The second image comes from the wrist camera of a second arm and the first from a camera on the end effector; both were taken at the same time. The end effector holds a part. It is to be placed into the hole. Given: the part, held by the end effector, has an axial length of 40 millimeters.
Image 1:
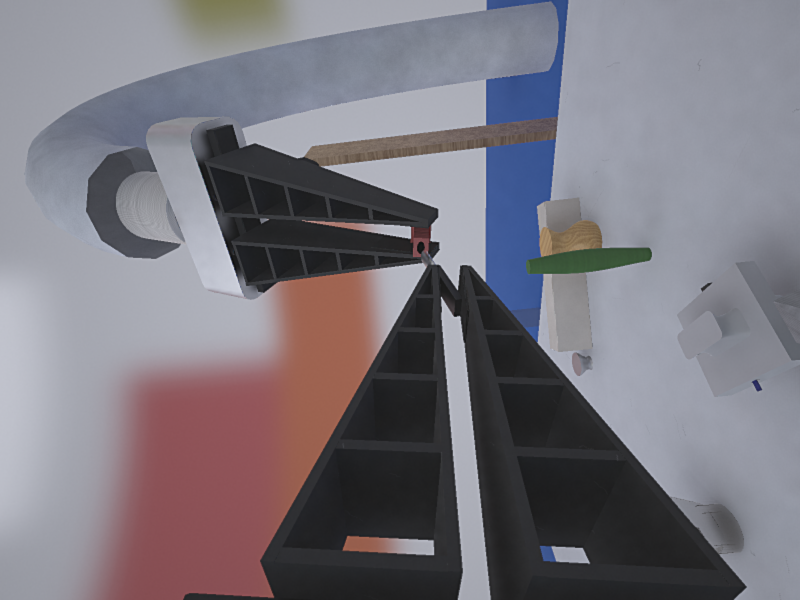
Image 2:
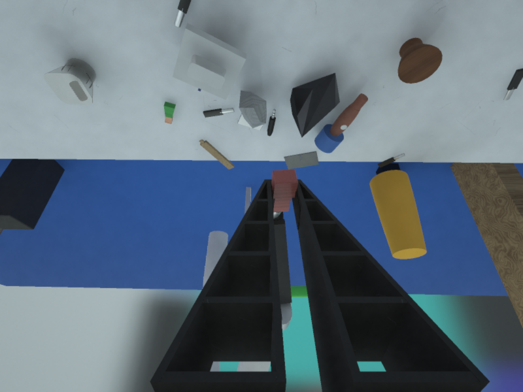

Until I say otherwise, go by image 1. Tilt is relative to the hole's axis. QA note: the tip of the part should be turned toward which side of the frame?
Right
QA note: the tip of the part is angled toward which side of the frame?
Left
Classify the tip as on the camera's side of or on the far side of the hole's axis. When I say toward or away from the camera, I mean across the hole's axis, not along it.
far side
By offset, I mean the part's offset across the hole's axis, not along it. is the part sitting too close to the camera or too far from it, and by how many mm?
too far from the camera, 0.9 mm
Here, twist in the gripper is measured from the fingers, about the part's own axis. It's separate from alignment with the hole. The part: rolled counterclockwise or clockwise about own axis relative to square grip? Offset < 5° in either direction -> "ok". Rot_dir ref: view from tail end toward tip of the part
ok
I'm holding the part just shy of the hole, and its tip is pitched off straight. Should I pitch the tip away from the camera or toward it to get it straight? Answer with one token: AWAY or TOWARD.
AWAY
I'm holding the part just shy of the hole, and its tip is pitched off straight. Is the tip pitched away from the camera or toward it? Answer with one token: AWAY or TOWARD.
TOWARD
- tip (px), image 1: [424, 255]
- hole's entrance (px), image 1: [420, 247]
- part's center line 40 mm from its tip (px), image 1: [458, 307]
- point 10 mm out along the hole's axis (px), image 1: [420, 258]
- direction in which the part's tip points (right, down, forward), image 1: [-0.28, -0.58, 0.76]
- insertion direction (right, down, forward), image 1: [0.05, -0.58, 0.81]
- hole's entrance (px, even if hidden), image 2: [279, 207]
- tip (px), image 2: [277, 210]
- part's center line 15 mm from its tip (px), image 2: [274, 215]
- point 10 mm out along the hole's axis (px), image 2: [278, 215]
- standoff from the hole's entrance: 6.0 mm
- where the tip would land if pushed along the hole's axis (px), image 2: [278, 205]
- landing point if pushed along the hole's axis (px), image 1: [424, 249]
